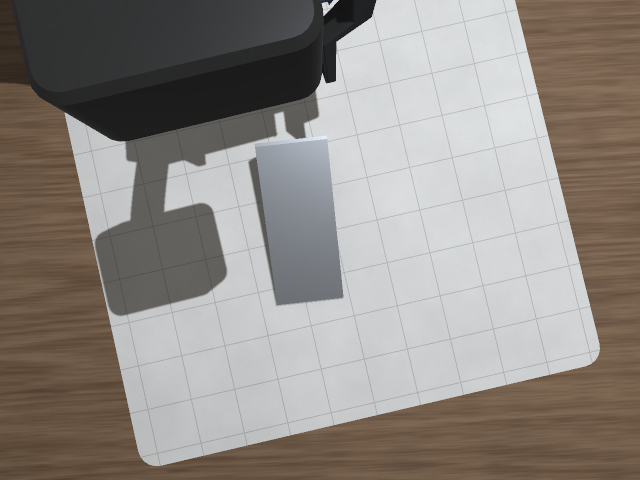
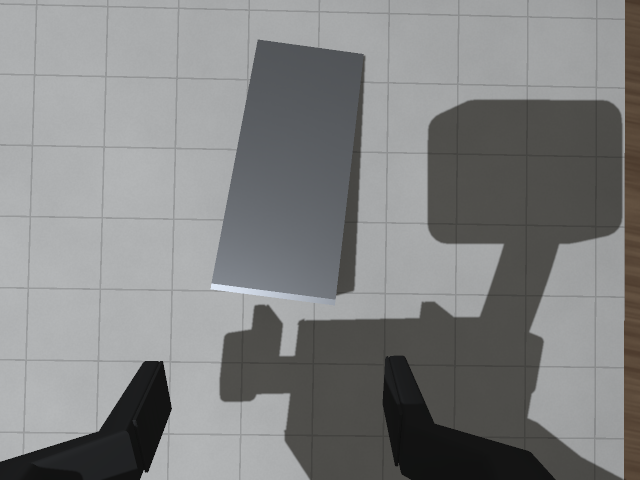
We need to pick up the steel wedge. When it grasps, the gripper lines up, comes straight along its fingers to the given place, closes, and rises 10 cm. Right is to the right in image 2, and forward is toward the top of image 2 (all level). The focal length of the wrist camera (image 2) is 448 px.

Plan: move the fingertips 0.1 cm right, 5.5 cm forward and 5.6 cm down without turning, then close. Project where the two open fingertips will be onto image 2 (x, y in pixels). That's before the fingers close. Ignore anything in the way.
(217, 194) and (361, 191)

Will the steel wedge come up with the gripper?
Yes.
